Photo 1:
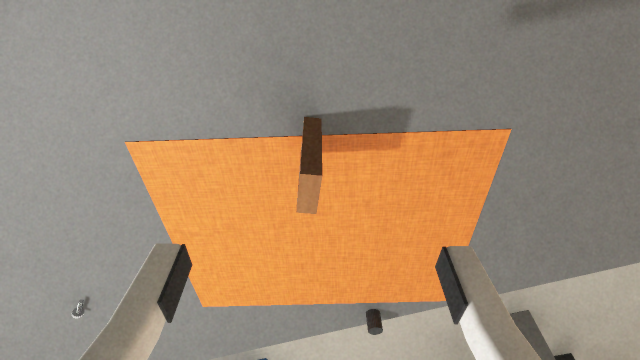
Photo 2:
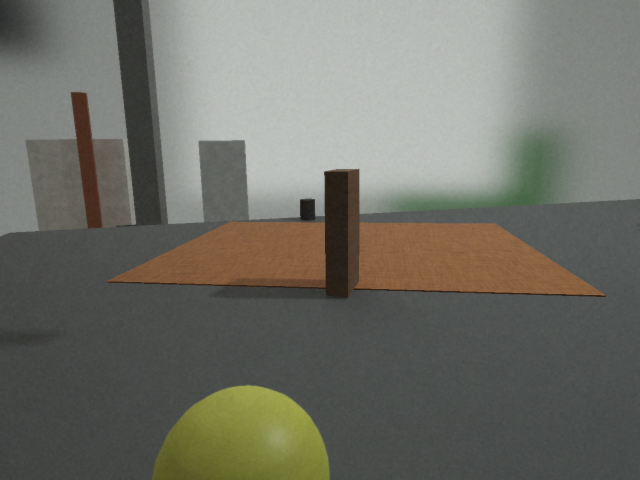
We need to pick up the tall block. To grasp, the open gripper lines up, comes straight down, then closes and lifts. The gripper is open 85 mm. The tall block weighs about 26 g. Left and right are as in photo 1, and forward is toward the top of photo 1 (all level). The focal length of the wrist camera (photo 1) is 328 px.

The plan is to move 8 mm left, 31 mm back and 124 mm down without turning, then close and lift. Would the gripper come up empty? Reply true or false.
true

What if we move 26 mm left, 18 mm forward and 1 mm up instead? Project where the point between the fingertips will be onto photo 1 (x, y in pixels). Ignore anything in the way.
(228, 221)

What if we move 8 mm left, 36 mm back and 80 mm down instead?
(303, 186)

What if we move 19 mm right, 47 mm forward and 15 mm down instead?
(380, 110)

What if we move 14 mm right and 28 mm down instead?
(348, 200)

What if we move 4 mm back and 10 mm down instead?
(314, 241)

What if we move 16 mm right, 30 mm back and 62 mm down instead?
(346, 199)

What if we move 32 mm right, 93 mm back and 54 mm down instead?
(366, 280)
